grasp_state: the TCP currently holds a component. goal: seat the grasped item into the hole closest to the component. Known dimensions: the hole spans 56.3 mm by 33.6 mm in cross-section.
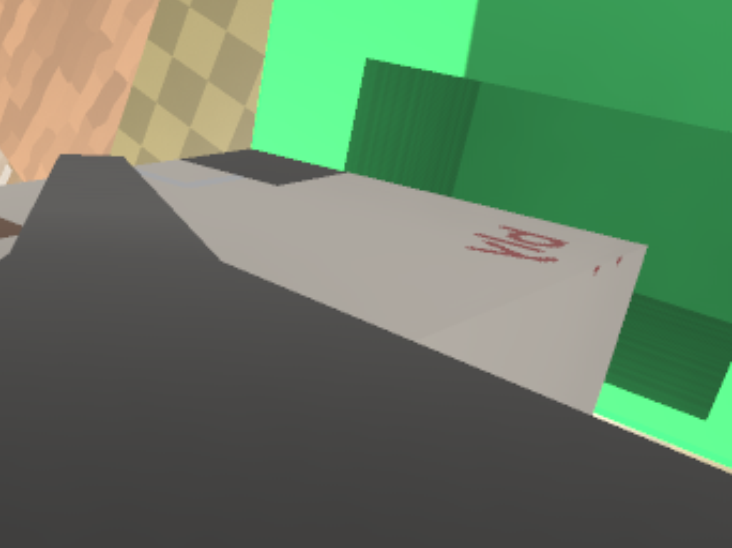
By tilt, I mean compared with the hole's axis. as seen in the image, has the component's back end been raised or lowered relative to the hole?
it's been raised.

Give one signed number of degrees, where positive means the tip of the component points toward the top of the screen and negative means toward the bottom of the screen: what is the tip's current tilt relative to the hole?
-2

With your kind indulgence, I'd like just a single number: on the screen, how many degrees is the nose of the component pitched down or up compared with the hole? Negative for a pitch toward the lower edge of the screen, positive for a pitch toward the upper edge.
-2°

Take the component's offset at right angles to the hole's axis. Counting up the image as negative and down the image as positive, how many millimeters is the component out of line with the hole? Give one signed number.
+2.9 mm

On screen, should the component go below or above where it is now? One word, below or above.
above

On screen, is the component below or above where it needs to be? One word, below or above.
below

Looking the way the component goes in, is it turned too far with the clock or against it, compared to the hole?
Against it

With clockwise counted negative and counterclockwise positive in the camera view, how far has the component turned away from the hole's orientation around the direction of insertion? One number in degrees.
+2°

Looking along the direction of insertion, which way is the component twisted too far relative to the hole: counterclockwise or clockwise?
counterclockwise

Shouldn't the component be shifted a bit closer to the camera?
Yes

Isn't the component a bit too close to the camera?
No

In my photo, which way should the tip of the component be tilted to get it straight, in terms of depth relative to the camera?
Toward the camera

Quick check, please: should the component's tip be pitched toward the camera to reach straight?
Yes

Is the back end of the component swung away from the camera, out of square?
No
